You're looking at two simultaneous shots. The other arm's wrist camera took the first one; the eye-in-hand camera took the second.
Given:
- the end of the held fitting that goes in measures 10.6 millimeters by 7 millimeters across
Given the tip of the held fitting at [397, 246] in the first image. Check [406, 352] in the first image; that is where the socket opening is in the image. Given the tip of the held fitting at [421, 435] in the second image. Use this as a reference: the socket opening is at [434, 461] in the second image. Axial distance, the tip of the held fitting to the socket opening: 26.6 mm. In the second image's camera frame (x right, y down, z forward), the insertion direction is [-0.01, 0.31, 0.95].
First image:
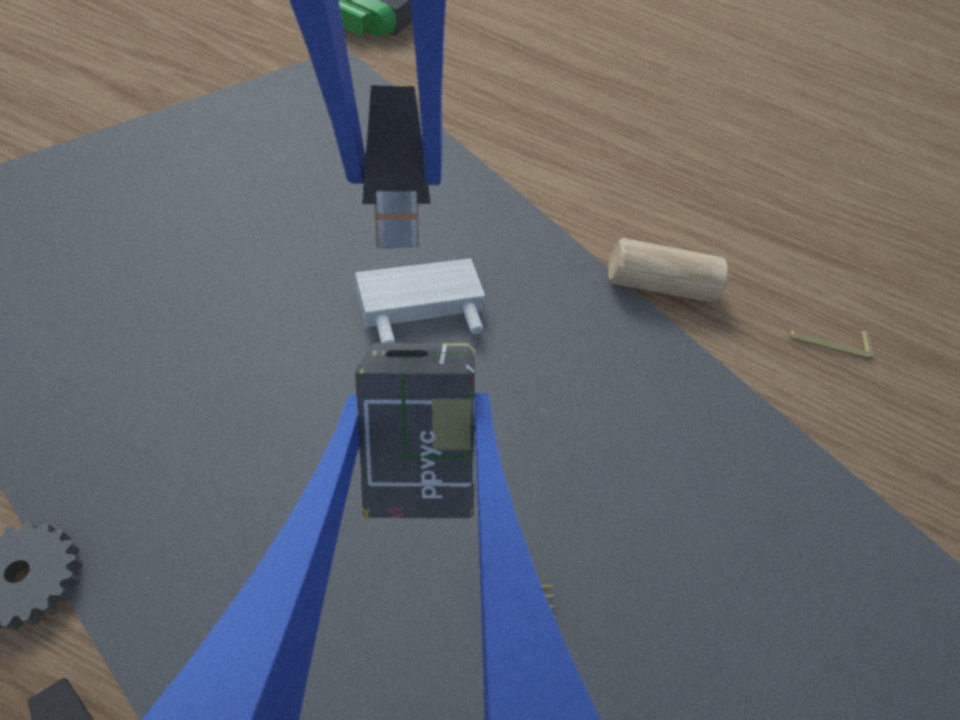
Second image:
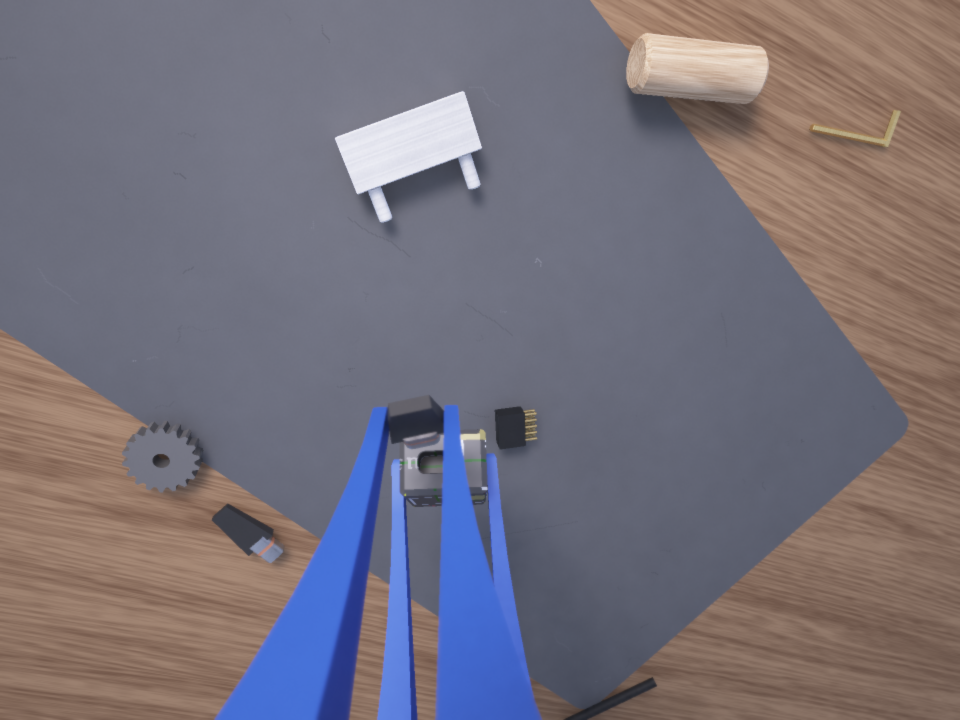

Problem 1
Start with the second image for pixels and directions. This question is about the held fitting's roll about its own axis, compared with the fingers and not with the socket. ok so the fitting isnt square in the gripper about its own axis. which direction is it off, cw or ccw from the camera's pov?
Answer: ccw
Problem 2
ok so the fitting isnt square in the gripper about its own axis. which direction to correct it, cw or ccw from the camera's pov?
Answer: cw
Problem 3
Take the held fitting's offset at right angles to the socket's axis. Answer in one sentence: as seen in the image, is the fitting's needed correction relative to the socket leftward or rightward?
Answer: Its needed correction is rightward.
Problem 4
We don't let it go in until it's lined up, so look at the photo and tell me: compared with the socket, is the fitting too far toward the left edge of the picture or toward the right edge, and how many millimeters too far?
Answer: Toward the left edge, 2 mm
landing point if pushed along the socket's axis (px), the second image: [428, 451]
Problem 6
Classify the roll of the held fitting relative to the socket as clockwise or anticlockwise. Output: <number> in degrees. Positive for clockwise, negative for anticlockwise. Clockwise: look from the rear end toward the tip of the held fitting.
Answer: -10
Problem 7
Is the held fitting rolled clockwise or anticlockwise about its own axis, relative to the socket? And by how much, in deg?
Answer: 10 degrees anticlockwise
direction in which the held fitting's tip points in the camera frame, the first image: [-0.01, 0.95, 0.30]
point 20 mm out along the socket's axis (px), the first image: [404, 275]
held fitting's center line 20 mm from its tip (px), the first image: [395, 162]
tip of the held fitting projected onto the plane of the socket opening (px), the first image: [400, 348]
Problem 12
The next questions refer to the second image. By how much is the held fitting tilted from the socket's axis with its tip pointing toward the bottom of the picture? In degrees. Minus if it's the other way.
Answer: 0
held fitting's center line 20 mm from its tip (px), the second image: [415, 420]
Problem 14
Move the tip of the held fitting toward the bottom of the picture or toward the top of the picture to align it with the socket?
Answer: down
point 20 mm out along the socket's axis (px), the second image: [430, 451]
